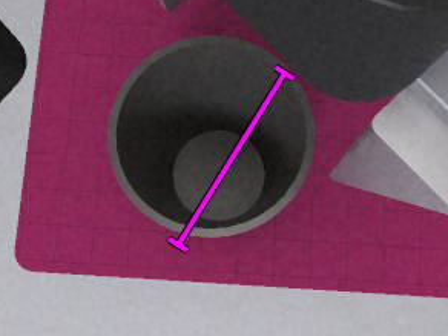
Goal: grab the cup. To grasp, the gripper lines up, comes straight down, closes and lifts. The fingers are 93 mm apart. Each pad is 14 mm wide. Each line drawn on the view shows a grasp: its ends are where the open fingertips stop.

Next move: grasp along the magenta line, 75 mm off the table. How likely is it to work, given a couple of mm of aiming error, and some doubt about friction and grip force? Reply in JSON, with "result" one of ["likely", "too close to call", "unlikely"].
{"result": "likely"}
